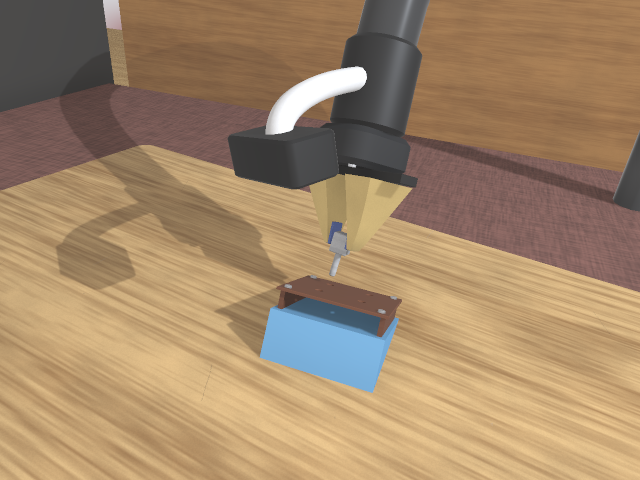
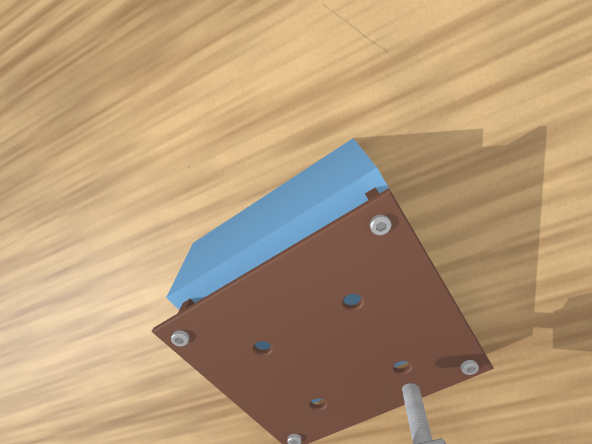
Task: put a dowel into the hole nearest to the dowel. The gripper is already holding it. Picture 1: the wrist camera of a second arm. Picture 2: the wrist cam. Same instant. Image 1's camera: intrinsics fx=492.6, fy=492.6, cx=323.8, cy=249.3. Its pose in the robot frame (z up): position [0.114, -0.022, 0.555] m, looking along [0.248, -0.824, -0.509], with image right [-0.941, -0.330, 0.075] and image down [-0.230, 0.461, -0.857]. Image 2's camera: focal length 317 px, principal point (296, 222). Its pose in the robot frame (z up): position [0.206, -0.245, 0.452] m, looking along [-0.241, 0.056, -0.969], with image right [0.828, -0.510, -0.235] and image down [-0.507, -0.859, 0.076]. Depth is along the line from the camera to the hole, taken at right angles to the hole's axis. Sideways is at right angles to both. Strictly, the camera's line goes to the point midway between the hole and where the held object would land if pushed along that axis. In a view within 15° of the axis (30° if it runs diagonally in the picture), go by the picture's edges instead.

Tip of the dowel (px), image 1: (331, 275)
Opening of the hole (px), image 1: (330, 284)
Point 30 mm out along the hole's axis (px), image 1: (339, 242)
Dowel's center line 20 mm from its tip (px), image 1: (340, 248)
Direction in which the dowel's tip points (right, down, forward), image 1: [-0.29, 0.94, 0.19]
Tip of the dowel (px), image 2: (410, 386)
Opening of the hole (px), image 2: (402, 367)
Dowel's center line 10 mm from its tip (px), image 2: (419, 425)
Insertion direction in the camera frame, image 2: [0.00, -0.43, 0.90]
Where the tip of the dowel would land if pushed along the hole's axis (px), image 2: (402, 366)
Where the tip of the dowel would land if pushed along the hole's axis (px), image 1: (329, 284)
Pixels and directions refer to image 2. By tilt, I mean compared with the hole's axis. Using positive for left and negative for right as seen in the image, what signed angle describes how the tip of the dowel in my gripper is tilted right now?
-7°
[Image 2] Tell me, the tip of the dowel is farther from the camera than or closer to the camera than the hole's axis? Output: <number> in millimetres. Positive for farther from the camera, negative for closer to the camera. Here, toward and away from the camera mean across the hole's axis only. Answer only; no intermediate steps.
-1
